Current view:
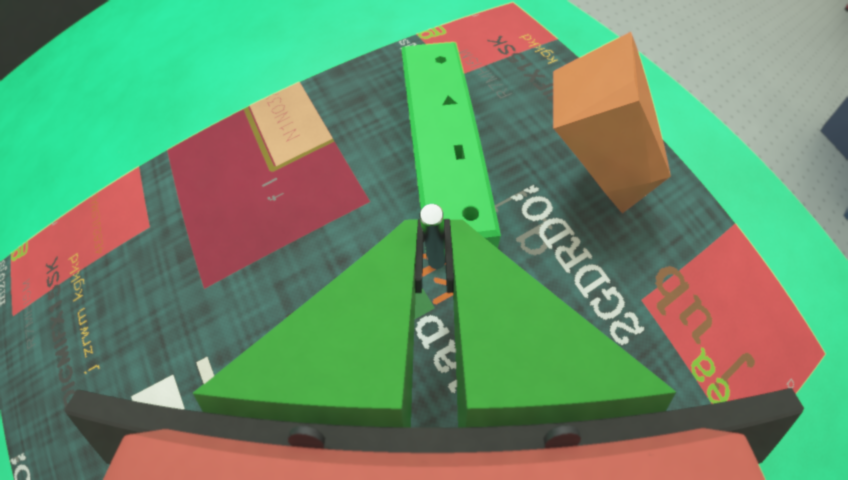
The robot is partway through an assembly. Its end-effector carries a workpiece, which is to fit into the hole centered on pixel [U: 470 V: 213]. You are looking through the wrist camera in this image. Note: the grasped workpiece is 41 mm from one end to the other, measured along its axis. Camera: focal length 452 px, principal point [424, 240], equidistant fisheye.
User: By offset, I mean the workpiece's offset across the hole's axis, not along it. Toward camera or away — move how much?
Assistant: 25.4 mm away from the camera.

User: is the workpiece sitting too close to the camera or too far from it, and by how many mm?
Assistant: too close to the camera, 25.4 mm

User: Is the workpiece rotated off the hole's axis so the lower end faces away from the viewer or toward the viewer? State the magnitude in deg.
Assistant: 8° away

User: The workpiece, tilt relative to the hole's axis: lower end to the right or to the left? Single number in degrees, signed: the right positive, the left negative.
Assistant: 0

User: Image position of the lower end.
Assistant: [436, 261]

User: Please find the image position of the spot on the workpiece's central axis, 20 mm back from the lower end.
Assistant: [434, 241]

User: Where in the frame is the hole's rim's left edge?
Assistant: [462, 212]

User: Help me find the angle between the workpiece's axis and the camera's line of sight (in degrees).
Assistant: 16

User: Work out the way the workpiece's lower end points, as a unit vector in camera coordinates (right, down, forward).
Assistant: [0.06, 0.31, 0.95]

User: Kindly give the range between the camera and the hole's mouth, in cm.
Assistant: 16.7 cm

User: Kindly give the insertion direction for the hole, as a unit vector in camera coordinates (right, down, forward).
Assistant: [0.04, 0.45, 0.89]

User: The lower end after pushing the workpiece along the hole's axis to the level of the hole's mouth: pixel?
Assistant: [437, 275]
